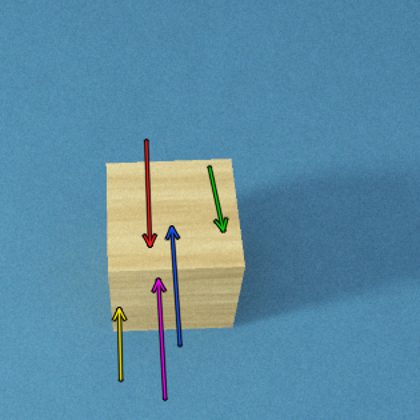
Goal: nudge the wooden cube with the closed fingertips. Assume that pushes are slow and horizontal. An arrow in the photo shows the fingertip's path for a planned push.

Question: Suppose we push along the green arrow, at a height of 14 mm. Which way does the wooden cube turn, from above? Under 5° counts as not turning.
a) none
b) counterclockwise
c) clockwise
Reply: c
